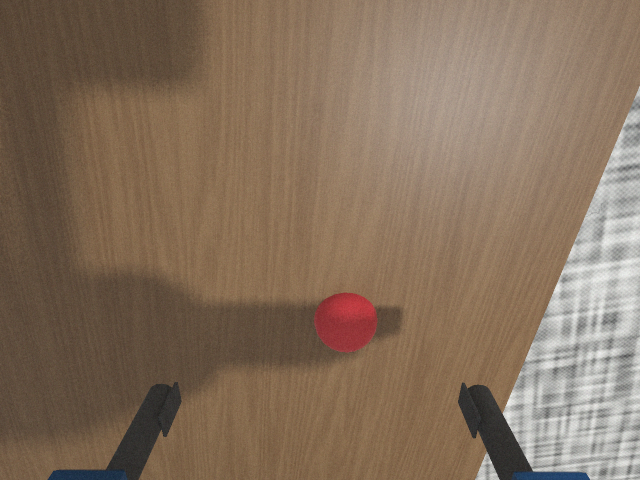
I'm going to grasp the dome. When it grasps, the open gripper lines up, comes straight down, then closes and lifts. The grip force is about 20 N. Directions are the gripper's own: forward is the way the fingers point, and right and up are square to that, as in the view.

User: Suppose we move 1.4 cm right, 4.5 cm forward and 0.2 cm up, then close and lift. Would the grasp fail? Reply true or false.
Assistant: true

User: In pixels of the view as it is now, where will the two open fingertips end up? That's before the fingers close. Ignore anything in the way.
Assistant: (242, 313) and (456, 313)
